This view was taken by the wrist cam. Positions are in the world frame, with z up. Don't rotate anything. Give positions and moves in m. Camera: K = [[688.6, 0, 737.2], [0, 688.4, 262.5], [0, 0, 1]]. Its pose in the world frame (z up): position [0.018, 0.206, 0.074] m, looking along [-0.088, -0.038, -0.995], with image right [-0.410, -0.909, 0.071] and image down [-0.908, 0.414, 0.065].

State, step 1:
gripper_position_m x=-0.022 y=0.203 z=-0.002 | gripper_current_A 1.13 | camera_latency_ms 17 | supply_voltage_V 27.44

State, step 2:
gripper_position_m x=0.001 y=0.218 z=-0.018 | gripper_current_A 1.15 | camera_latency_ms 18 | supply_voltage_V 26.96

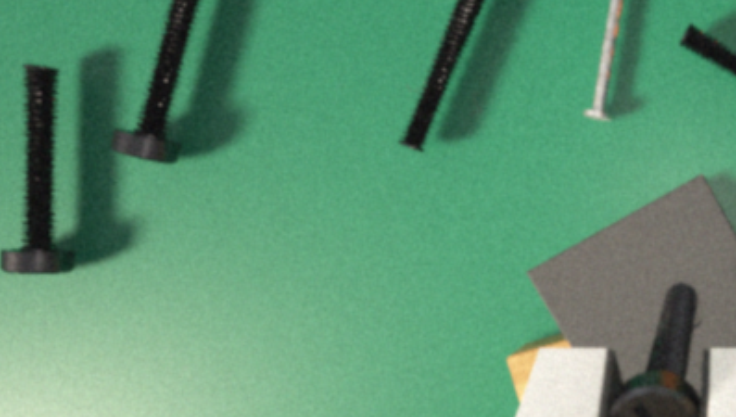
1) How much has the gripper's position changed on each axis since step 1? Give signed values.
x=0.023 y=0.015 z=-0.016
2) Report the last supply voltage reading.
26.96 V
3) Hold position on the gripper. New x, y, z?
x=0.001 y=0.218 z=-0.018
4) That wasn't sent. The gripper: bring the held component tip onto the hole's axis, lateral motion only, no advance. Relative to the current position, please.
x=-0.004 y=0.001 z=0.000
